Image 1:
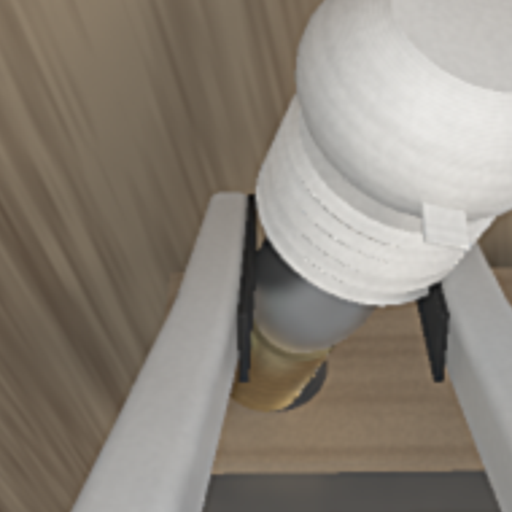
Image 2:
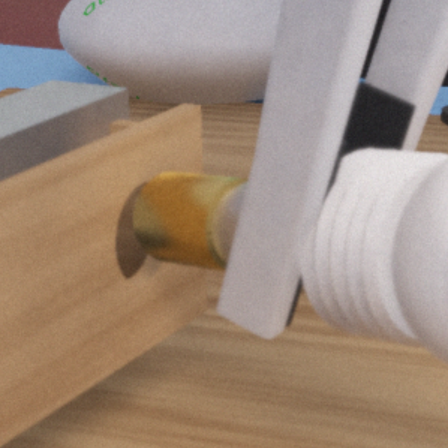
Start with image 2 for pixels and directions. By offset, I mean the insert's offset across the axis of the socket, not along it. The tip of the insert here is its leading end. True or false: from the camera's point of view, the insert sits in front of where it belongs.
False
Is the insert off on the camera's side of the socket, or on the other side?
the other side
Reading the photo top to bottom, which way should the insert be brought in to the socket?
Toward the bottom
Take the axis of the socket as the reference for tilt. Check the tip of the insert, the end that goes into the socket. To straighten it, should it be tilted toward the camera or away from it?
Toward the camera
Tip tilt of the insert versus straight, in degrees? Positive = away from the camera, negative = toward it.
+20.4°
